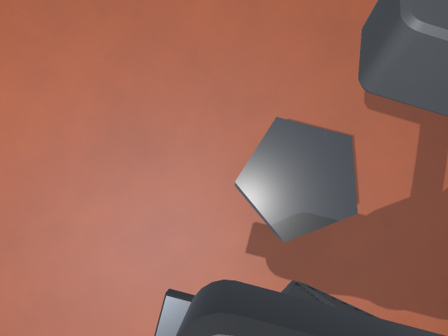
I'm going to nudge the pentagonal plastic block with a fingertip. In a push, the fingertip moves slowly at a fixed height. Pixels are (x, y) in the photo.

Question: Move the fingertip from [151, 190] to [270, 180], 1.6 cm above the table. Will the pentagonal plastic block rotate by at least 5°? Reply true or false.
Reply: false
